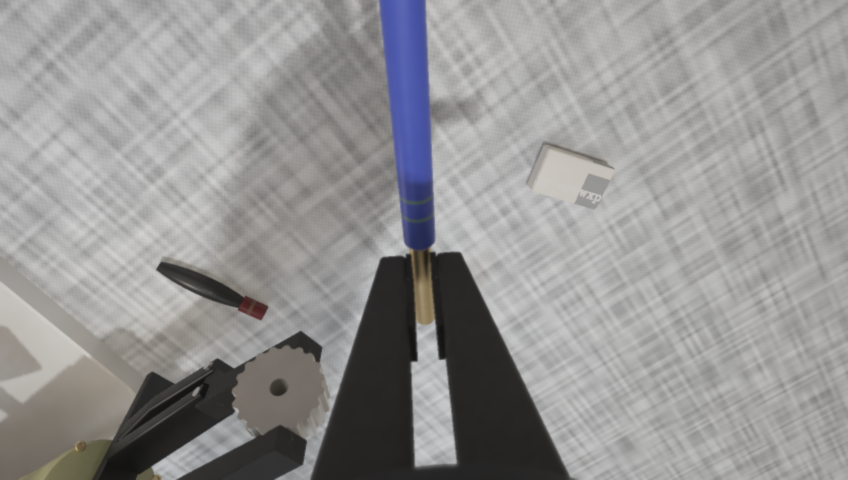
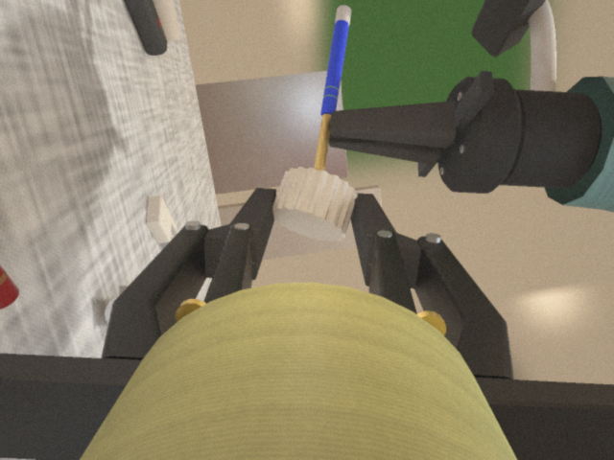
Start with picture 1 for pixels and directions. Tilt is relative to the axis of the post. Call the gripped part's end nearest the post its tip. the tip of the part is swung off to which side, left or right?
right
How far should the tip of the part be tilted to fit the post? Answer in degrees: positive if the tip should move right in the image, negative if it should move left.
-2°
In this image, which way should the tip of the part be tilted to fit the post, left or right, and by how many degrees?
Left, 2 degrees
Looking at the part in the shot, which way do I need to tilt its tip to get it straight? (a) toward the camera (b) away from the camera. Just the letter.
b
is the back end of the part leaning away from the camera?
yes
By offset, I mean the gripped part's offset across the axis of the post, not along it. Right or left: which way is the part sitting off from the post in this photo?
left
